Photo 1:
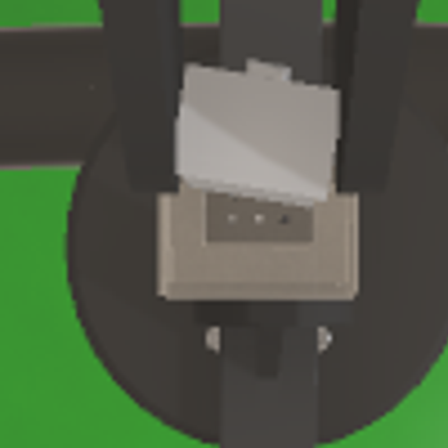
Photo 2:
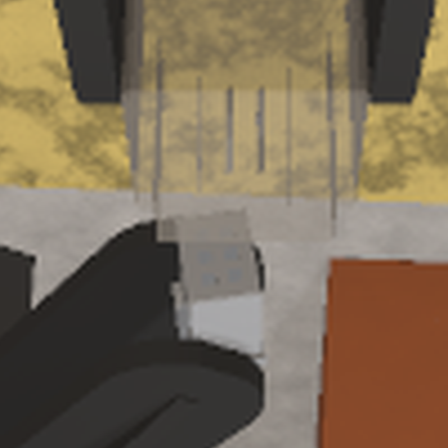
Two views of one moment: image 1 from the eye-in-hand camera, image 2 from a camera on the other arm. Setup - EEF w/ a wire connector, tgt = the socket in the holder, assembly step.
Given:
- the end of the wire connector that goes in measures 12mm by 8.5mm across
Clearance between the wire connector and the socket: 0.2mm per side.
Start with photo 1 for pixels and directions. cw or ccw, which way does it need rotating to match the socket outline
ccw
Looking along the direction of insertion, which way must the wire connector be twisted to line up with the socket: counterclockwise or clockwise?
counterclockwise
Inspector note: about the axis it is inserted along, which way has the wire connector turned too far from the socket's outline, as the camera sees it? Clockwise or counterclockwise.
clockwise
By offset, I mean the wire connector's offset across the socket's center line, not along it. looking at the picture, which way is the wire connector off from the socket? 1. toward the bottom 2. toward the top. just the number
2
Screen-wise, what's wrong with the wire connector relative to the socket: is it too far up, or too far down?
It's too far up on the screen.
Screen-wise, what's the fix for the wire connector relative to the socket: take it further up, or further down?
Take it further down on the screen.
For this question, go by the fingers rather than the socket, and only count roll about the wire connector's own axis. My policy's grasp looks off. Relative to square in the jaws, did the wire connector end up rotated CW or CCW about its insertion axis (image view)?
CW
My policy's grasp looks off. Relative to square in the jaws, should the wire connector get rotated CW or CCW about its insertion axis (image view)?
CCW
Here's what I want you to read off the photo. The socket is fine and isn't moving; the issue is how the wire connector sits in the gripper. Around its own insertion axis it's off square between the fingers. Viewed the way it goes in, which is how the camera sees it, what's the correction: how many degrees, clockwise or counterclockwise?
9 degrees counterclockwise
